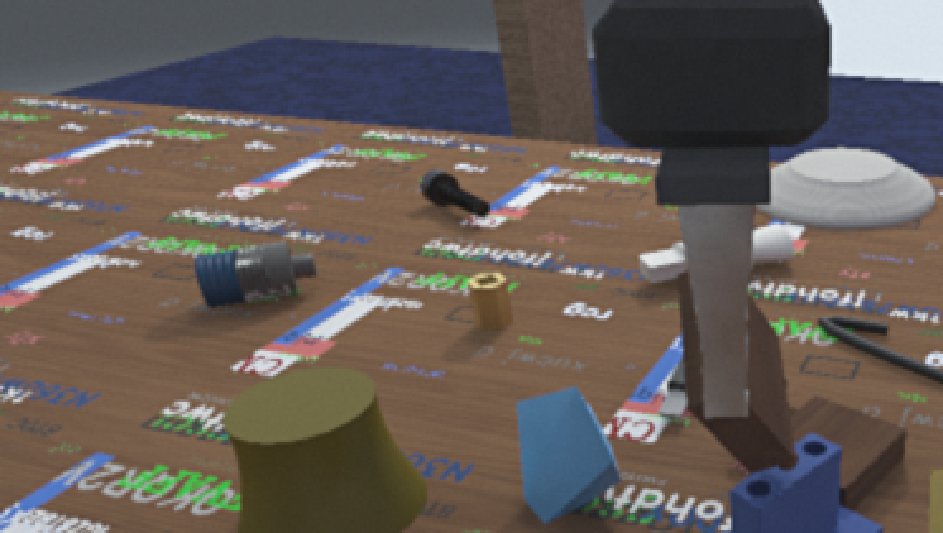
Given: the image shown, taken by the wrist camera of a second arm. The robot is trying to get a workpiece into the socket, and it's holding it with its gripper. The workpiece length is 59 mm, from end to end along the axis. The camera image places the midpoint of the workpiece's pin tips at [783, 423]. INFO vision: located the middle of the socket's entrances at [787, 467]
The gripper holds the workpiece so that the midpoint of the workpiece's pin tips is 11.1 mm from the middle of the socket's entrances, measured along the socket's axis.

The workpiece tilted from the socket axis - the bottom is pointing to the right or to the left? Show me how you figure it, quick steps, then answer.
Bottom at [783, 423]
20 mm back along its center line: [759, 394]
If it were straight, that would be at [783, 371]
The difference has a component of 23.8 px to the left
At about 3.19 px/mm, that's 23.8 / 3.19 = 7.5 mm
Its top leans asin(7.5 / 20) = 22° that way, so its bottom points to the right
=> right
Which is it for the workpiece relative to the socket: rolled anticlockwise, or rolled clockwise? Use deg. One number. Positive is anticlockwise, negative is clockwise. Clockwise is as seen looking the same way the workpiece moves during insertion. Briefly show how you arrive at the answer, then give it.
Across its bottom, its midline runs from [773, 426] to [793, 420]
Matched to the socket, that would run from [775, 419] to [791, 427]
So it's rolled about 42° anticlockwise
=> 42
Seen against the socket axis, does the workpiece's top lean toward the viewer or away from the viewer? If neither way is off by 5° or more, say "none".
toward
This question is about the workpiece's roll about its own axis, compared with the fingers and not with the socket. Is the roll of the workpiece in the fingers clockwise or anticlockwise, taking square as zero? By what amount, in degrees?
clockwise, 6°
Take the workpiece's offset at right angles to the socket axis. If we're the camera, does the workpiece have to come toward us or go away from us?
toward us
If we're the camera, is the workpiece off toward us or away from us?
away from us
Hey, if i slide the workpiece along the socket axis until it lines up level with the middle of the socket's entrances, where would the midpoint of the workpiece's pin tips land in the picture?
[783, 451]
